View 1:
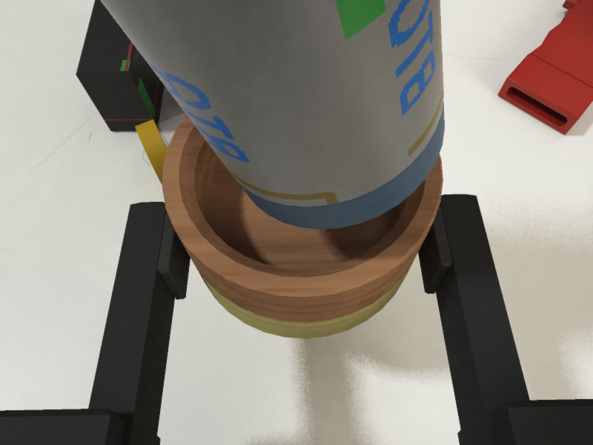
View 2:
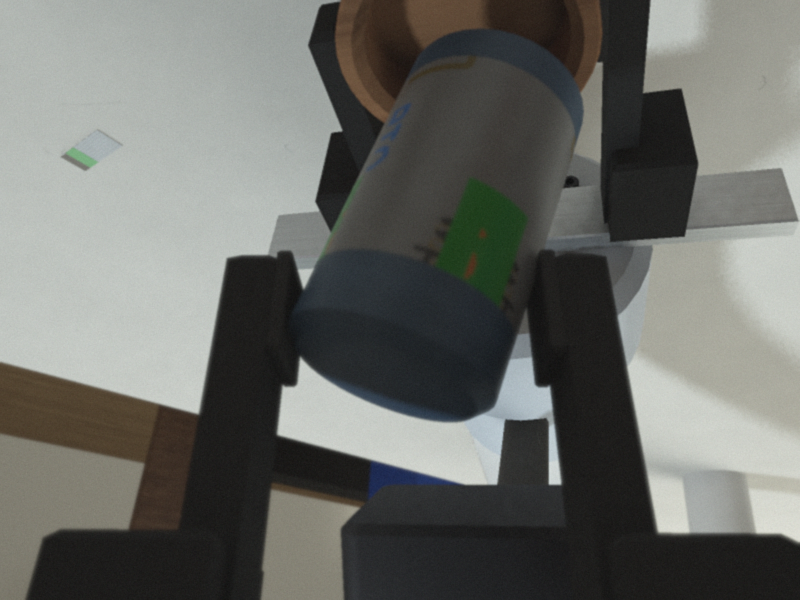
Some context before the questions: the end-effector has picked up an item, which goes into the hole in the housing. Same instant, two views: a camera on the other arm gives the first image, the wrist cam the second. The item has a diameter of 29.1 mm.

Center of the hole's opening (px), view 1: (301, 162)
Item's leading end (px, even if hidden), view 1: (337, 143)
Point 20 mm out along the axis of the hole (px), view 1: (299, 66)
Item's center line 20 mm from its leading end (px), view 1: (295, 29)
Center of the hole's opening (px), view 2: (465, 55)
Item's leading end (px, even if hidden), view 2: (497, 96)
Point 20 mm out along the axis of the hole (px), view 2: (461, 143)
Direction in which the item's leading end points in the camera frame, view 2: [0.34, -0.84, 0.42]
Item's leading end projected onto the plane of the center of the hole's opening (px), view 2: (497, 63)
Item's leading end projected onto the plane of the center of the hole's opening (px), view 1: (334, 174)

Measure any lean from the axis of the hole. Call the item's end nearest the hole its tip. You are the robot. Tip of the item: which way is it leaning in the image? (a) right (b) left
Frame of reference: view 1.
a

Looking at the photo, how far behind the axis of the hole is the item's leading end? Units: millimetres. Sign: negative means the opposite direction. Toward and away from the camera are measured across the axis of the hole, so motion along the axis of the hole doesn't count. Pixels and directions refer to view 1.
-2

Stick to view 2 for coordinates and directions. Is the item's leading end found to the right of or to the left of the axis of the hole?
Right

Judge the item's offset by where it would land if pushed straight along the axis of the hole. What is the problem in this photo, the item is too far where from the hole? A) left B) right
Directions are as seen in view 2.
B
